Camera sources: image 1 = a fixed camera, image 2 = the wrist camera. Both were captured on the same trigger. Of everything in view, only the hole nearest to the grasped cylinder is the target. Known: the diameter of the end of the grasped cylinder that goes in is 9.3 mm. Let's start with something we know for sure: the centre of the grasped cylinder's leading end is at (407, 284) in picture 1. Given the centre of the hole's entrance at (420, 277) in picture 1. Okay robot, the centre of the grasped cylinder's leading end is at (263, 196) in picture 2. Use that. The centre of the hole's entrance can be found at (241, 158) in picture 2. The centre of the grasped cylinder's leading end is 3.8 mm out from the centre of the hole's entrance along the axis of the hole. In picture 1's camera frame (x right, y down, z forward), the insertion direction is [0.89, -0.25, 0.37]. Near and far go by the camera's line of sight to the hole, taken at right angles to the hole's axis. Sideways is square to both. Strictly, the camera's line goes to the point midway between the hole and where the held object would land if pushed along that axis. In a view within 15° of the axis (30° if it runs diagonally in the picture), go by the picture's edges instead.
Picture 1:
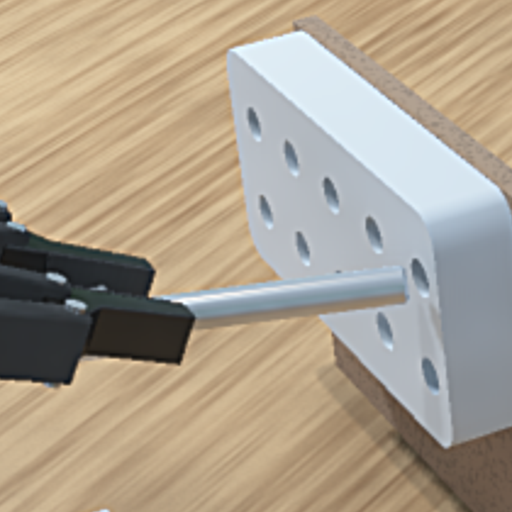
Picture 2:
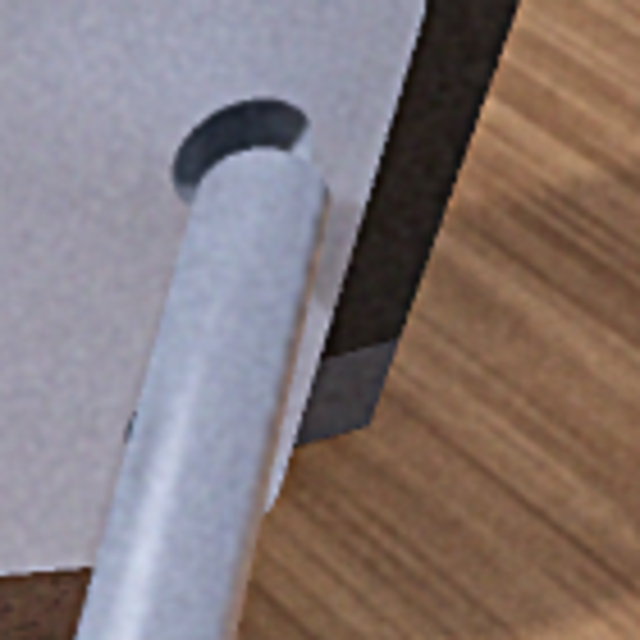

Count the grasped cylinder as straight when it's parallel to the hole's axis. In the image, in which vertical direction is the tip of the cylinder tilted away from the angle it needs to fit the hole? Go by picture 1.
Down

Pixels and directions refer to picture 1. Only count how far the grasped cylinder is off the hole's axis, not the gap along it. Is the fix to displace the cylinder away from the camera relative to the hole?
Yes

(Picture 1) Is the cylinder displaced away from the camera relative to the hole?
No

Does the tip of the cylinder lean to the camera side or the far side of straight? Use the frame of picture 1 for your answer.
It leans to the camera side, by 18°.

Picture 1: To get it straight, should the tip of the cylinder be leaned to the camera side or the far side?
Lean it 18° to the far side.

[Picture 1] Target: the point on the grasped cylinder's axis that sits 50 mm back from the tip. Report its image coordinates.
(198, 310)

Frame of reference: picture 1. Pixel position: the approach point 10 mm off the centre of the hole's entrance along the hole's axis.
(382, 289)

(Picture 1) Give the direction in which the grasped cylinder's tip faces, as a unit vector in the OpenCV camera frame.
[0.99, -0.12, 0.06]

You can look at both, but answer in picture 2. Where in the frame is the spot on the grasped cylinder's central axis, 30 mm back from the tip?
(183, 522)

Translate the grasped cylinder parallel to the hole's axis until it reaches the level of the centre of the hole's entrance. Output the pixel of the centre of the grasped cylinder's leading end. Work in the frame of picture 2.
(253, 159)

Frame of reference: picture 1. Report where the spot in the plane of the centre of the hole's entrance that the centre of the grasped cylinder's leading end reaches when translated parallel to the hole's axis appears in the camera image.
(421, 279)
